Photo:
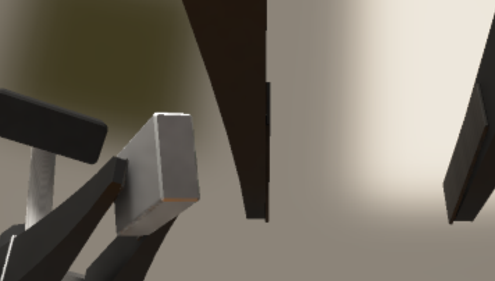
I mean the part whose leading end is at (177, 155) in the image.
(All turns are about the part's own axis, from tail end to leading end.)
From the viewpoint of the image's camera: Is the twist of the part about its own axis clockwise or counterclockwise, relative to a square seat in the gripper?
counterclockwise
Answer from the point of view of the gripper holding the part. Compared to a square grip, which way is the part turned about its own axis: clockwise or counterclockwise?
clockwise
